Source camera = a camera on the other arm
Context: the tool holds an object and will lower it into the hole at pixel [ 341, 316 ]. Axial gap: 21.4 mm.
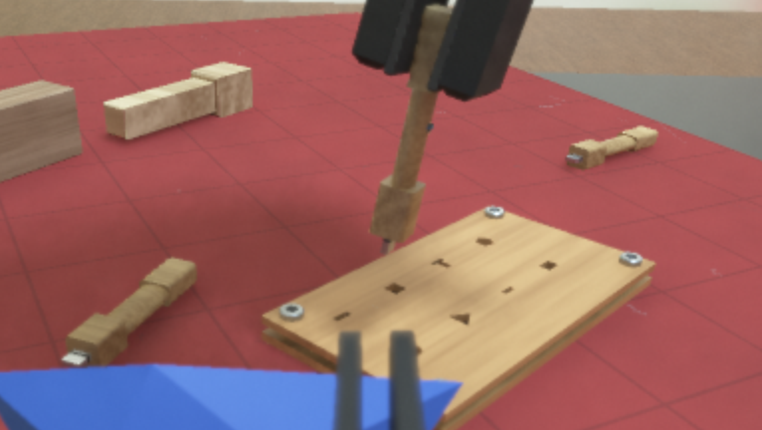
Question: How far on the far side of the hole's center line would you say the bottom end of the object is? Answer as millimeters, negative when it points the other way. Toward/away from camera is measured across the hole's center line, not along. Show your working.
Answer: Tip at [387, 251], hole at [341, 316]
Gap along the axis ≈ 21.4 mm
Pushed straight in, it lands at [380, 328]
Its miss has a component of 9.1 px closer to the camera
Scale that way ≈ 2.01 px/mm
Offset = 9.1 / 2.01 = 4.5 mm
So: -4.5
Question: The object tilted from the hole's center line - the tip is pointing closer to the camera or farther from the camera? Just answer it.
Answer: closer
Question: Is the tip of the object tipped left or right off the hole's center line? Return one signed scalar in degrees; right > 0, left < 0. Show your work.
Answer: Tip at [387, 251]
50 mm back along its center line: [440, 30]
If it were straight, that would be at [405, 27]
The difference has a component of 34.9 px right
At about 4.93 px/mm, that's 34.9 / 4.93 = 7.1 mm
Its upper end leans asin(7.1 / 50) = 8° that way, so its tip points left
So: -8
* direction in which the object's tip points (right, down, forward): [-0.16, 0.84, 0.52]
